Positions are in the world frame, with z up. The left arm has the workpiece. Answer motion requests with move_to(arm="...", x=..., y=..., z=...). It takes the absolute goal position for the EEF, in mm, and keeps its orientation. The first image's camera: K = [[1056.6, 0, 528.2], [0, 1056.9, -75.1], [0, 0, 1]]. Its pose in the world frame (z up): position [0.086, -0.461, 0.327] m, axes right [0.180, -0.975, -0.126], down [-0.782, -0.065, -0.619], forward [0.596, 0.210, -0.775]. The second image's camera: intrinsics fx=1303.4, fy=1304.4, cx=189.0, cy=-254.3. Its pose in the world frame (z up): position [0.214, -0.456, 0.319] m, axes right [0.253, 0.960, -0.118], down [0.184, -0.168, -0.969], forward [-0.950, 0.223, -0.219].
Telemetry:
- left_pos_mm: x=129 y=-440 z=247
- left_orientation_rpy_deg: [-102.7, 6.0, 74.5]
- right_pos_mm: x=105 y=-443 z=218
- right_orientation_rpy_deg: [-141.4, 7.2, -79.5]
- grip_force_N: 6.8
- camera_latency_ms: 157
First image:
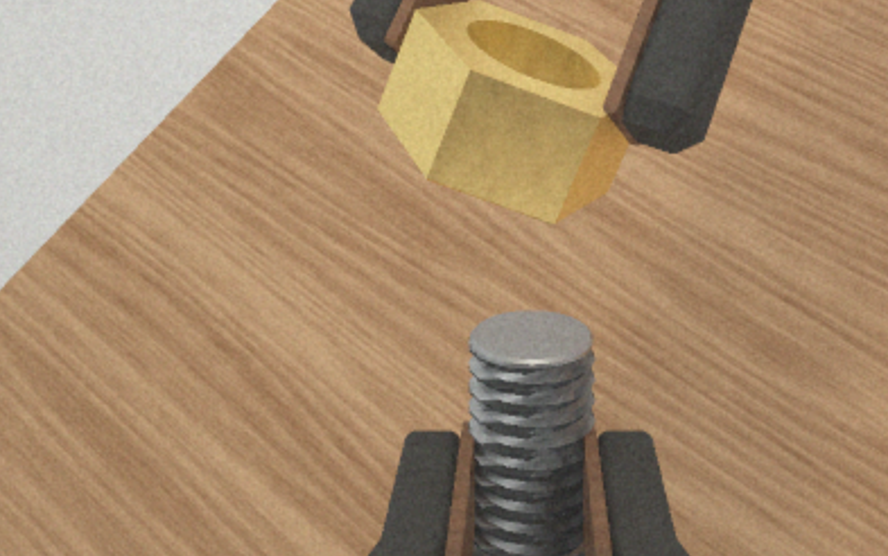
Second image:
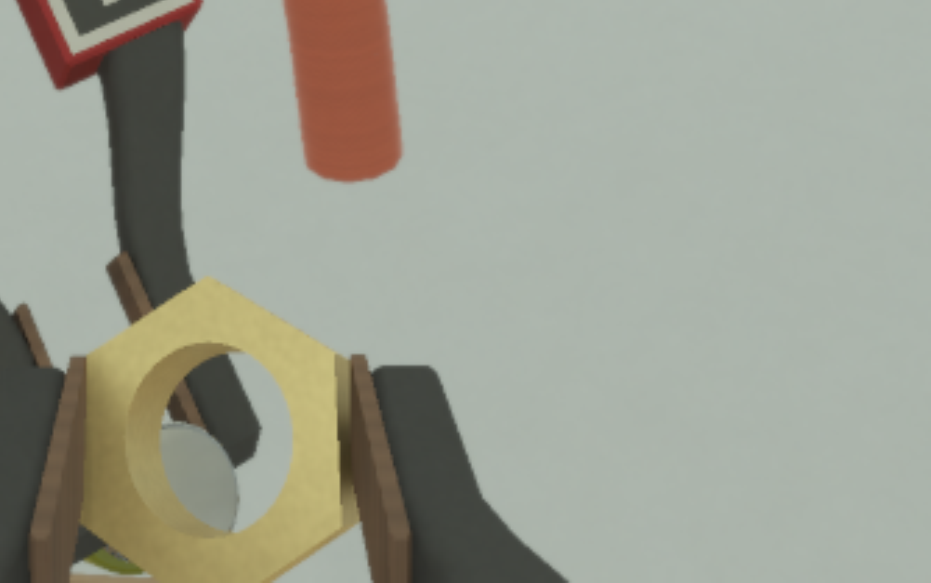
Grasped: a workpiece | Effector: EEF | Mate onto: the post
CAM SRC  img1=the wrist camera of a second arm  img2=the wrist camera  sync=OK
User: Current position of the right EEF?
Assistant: x=105 y=-443 z=218

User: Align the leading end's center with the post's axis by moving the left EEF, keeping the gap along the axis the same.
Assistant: move_to(arm="left", x=131, y=-443, z=245)
